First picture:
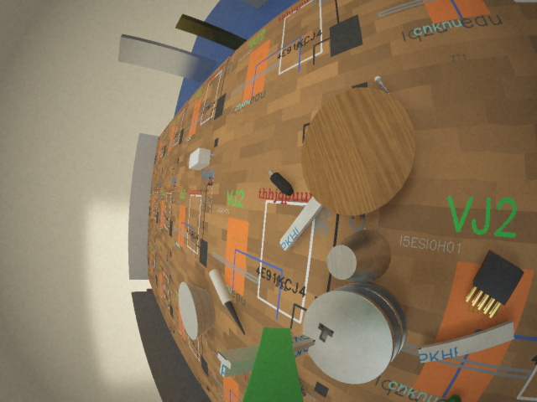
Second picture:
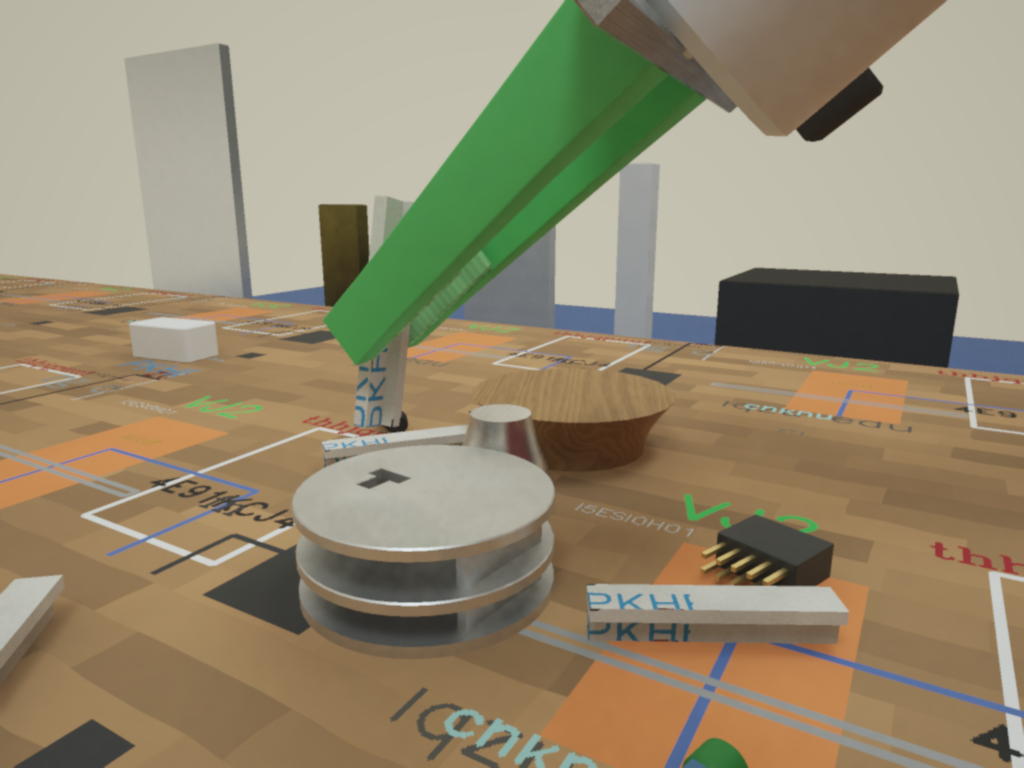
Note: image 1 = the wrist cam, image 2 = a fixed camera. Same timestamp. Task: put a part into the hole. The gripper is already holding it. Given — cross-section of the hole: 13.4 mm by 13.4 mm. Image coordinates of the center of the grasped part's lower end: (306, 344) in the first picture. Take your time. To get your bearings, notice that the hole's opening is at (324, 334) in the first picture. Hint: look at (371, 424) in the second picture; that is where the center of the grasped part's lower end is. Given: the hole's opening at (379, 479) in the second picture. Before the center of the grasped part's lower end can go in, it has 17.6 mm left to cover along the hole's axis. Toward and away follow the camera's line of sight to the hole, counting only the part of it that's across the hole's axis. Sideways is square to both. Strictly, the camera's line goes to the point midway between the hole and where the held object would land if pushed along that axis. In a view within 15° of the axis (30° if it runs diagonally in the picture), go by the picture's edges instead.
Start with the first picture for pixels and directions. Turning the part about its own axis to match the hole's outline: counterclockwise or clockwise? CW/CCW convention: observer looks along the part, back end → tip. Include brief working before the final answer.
Across its tip, its midline runs from (305, 351) to (308, 337)
Matched to the hole, that would run from (303, 350) to (310, 337)
So it's rolled about 12° counterclockwise
=> Clockwise
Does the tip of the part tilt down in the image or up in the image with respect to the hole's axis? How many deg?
Down, 5°
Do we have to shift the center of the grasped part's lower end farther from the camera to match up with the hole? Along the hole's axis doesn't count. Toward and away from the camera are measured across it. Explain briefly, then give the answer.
The first picture: tip at (306, 344), hole at (324, 334)
The second picture: tip at (371, 424), hole at (379, 479)
Let g be the gap along the axis, d the offset away from the first picture's camera, and s the offset downward in the first picture
s ≈ 0.7 mm
In the first picture it looks 13.5 mm out along the axis: 0.7 g + 0.71 d = 13.5
In the second picture it looks 16.0 mm out along the axis: 0.93 g - 0.06 d - 0.37 s = 16.0
Solving: g = 17.6 mm, d = 1.7 mm
=> No
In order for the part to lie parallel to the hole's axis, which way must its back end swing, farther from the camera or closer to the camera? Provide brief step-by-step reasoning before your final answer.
If it were straight, the part would be seen about 49° from end-on
It's seen about 41° from end-on
Its back end leans 49 - 41 = 8° closer to the camera, so its tip points farther from the camera
=> Farther
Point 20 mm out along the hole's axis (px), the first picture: (305, 344)
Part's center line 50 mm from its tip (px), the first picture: (246, 361)
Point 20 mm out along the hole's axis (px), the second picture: (376, 415)
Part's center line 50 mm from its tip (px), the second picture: (388, 250)
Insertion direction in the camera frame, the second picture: [0.00, 0.97, 0.25]
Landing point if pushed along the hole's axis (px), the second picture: (374, 480)
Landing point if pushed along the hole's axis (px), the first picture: (323, 335)
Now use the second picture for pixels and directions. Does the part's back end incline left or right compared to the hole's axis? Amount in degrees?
Right, 8°
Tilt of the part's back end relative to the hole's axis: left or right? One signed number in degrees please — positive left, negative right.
-8
